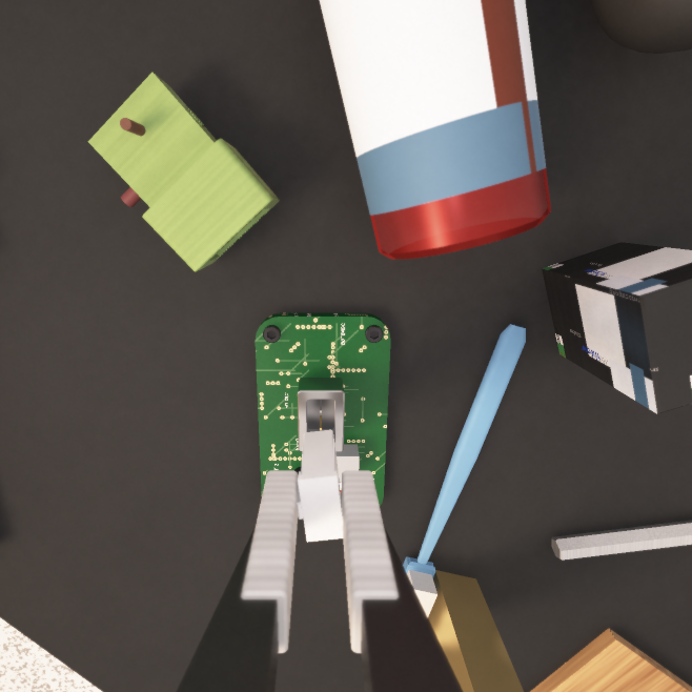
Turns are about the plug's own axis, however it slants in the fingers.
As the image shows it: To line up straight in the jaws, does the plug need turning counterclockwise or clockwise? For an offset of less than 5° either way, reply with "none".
clockwise
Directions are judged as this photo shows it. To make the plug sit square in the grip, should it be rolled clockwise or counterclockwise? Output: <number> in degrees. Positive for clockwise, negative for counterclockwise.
7
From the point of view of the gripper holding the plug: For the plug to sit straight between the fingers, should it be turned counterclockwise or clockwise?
clockwise
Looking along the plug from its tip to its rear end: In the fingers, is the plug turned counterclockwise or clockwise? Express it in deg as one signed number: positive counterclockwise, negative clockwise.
-7
